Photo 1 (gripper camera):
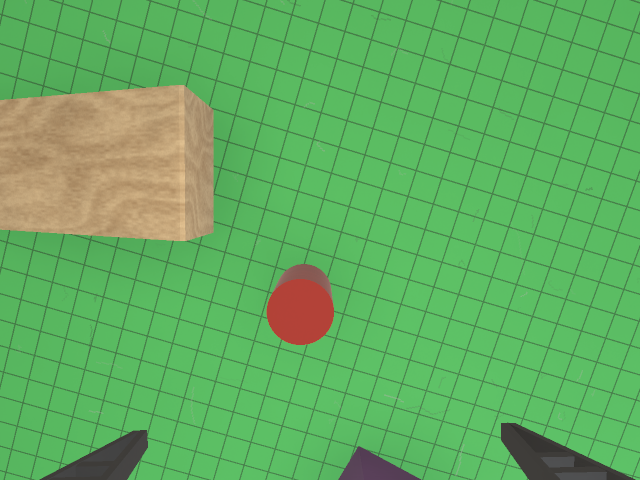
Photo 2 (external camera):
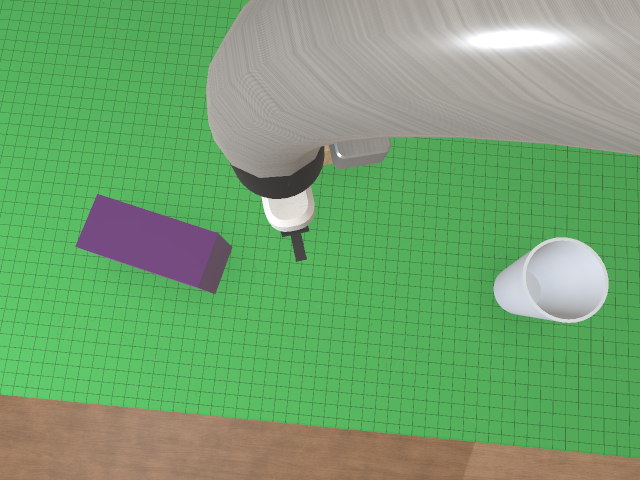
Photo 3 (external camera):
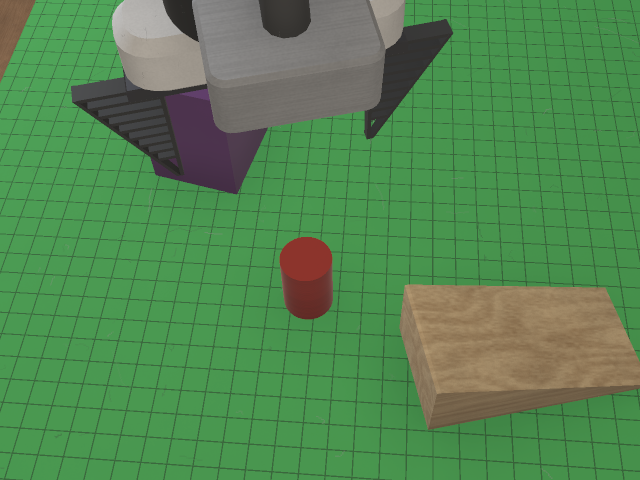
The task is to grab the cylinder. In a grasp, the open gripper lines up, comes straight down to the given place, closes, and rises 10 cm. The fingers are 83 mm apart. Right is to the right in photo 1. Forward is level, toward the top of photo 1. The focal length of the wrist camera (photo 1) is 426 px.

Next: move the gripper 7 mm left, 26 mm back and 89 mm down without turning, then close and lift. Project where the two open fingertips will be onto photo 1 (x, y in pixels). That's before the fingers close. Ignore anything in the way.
(214, 382) and (399, 378)

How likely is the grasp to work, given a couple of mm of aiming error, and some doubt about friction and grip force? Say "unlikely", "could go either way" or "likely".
unlikely

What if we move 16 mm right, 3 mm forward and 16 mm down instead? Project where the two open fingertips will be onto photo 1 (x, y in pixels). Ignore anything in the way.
(231, 393) and (536, 387)
